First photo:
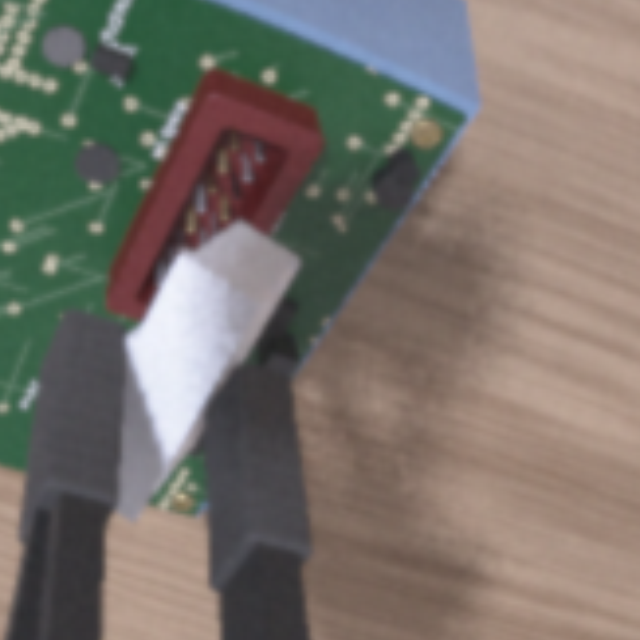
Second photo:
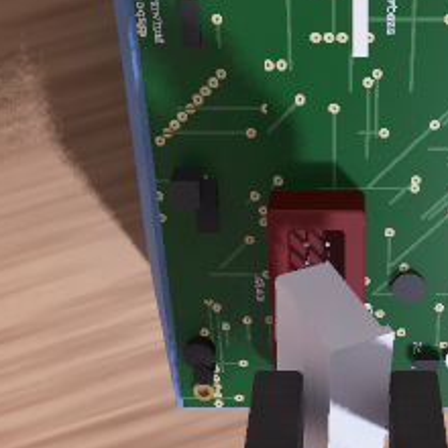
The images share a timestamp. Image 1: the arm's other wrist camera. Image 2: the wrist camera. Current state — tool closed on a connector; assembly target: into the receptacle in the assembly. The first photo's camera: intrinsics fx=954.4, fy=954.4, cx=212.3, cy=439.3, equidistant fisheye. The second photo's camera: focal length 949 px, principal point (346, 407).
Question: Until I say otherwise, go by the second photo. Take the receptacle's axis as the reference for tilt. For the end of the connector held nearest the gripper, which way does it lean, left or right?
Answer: right

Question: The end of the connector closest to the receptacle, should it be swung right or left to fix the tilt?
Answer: It should be swung right.

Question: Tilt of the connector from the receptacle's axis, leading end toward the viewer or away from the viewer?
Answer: Toward

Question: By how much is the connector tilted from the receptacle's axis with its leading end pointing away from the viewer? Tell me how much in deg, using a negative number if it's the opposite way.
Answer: -8

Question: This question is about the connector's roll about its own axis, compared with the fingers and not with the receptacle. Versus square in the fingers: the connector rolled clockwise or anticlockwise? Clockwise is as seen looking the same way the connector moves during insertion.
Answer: Clockwise

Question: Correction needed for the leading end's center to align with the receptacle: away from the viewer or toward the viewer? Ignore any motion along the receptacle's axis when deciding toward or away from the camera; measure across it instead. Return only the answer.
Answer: Away

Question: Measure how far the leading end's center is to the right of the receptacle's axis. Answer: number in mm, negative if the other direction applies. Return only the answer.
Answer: -3
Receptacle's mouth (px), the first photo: (208, 229)
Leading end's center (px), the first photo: (213, 339)
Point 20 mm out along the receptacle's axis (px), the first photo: (211, 306)
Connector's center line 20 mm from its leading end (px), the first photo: (162, 390)
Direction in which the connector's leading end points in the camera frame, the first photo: [0.33, -0.42, 0.84]
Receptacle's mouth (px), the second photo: (317, 311)
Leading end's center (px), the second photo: (302, 346)
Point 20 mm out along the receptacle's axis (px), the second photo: (315, 363)
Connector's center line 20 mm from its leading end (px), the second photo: (350, 414)
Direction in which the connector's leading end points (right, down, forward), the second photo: [-0.46, -0.64, 0.62]
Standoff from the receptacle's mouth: 21 mm
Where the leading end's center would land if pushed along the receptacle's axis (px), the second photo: (306, 291)
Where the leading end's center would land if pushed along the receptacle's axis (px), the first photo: (209, 255)

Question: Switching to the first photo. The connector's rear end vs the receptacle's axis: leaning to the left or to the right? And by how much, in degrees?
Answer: Left, 20°
